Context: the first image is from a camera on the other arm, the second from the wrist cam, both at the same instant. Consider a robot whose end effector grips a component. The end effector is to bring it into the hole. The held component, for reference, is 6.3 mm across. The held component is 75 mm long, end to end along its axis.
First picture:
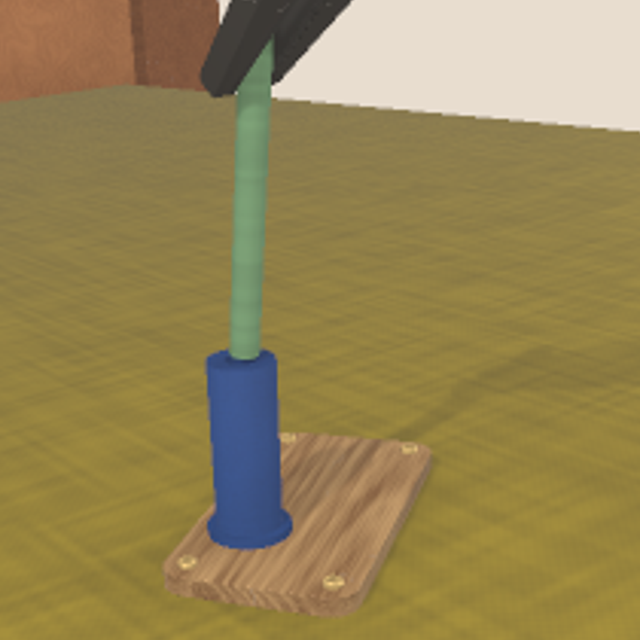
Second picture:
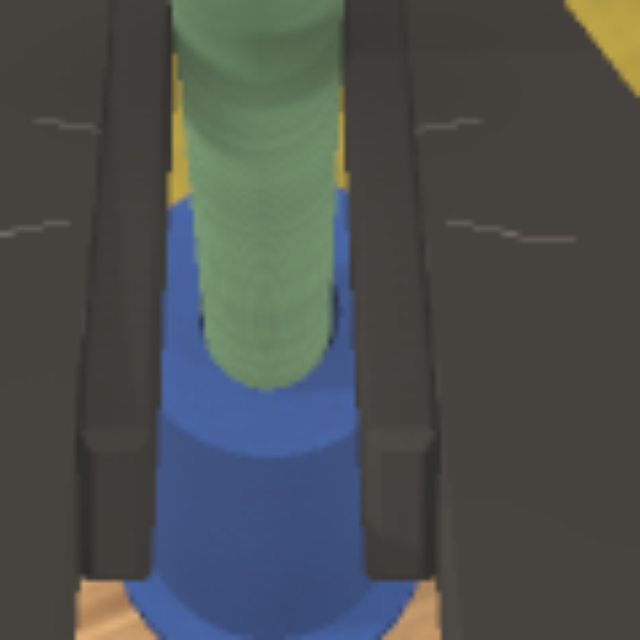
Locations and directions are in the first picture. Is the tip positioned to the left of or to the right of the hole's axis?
Right

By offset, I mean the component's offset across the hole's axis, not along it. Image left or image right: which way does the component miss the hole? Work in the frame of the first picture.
Image right

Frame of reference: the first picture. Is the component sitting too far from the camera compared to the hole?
No

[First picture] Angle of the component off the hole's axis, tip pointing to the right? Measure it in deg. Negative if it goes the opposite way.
-4.7

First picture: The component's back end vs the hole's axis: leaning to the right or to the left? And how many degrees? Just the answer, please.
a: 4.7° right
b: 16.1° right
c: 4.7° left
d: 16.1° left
a

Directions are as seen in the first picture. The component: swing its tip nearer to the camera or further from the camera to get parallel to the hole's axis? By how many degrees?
4.5° nearer

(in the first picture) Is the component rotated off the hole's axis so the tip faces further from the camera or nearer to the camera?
Further

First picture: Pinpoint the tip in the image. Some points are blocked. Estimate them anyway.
(244, 353)

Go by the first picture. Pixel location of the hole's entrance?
(240, 358)

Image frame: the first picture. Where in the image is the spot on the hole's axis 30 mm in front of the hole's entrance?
(233, 212)

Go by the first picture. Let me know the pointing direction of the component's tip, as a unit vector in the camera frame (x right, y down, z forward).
[-0.01, 0.86, 0.51]

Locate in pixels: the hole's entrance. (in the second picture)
(269, 311)

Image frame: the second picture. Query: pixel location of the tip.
(267, 325)

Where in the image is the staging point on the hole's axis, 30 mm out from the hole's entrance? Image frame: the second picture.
(268, 102)

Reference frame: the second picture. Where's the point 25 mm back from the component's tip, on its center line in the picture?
(263, 217)

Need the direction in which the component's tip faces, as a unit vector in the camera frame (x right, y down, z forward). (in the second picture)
[0.01, 0.41, 0.91]

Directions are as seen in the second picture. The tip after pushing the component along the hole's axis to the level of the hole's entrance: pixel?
(267, 333)

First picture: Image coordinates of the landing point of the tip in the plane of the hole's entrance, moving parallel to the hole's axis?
(244, 360)
